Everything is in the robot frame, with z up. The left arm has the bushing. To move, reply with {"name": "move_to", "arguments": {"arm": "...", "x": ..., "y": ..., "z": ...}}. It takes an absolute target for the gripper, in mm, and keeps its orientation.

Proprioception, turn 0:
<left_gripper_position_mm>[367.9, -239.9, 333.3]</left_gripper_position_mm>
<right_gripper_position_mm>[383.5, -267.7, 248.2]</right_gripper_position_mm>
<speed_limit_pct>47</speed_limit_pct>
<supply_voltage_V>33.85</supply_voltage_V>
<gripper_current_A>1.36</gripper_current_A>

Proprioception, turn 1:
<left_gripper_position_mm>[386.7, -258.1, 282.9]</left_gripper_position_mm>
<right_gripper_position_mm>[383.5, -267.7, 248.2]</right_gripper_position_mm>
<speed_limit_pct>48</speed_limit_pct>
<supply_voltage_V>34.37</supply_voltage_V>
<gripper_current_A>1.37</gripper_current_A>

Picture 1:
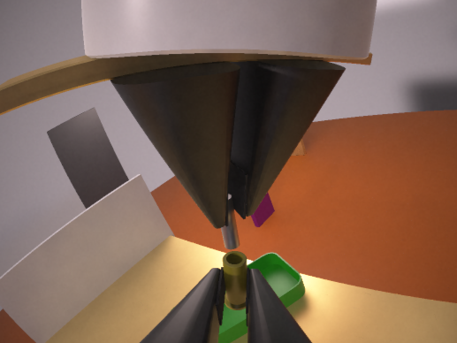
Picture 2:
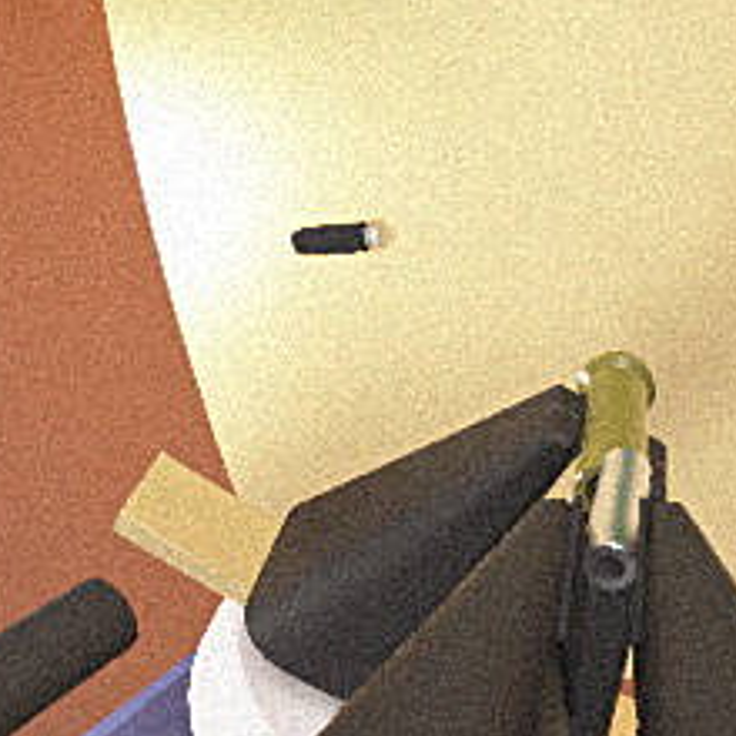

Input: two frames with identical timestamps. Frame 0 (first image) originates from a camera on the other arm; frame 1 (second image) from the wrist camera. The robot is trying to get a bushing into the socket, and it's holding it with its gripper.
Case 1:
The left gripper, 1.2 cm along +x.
{"name": "move_to", "arguments": {"arm": "left", "x": 398.7, "y": -258.1, "z": 282.9}}
